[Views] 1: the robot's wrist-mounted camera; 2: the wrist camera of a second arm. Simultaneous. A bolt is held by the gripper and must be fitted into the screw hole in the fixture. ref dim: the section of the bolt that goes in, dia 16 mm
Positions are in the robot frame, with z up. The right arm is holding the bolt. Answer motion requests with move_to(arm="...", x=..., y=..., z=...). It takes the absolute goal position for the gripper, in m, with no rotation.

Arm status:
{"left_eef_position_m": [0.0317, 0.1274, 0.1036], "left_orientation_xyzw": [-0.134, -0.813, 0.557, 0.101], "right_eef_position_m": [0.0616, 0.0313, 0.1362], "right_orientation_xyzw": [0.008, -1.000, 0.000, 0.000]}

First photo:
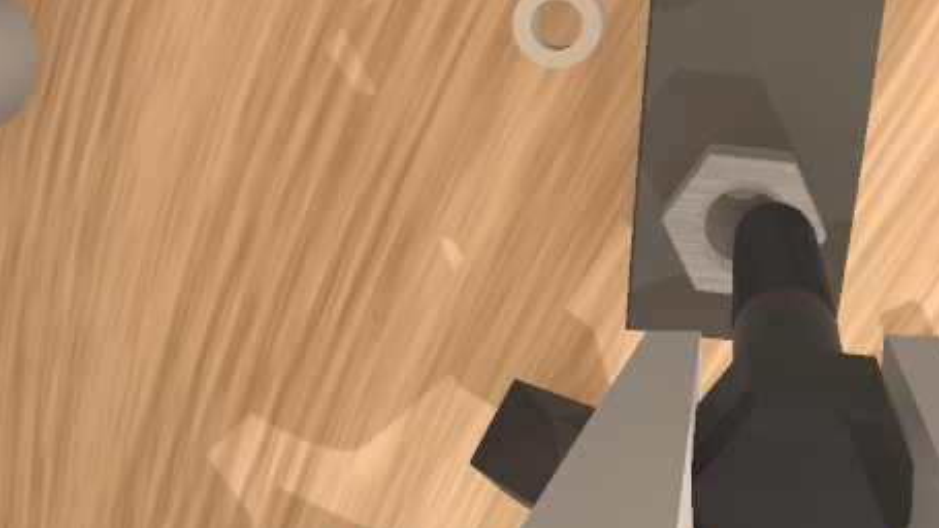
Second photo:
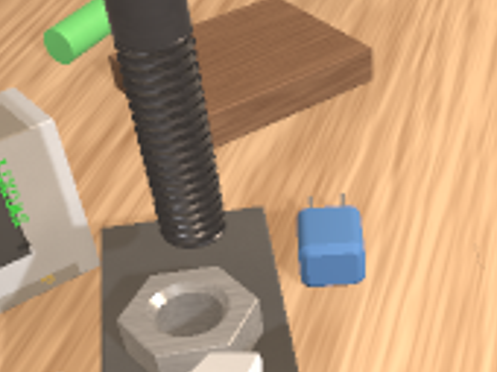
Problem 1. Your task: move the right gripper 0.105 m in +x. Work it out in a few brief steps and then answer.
Now at [0.0616, 0.0313, 0.1362]
Move by [0.1050, 0.0000, 0.0000]
x: 0.0616 + 0.1050 = 0.1666
y: 0.0313 + 0.0000 = 0.0313
z: 0.1362 + 0.0000 = 0.1362
=> move_to(arm="right", x=0.1666, y=0.0313, z=0.1362)
